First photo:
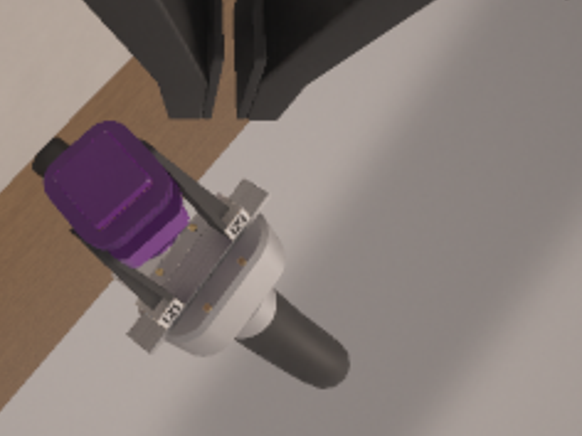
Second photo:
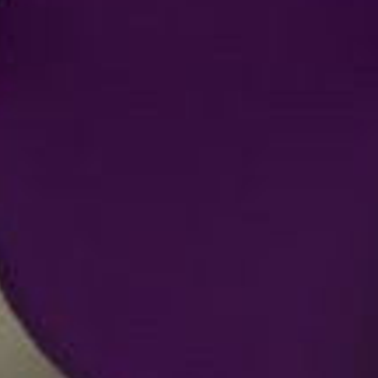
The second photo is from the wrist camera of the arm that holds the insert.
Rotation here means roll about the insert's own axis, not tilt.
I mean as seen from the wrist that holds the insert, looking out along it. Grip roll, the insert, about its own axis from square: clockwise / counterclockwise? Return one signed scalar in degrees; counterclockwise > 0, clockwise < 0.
12
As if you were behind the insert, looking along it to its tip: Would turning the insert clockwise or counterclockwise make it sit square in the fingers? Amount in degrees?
12° clockwise
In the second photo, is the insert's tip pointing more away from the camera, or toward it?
Away
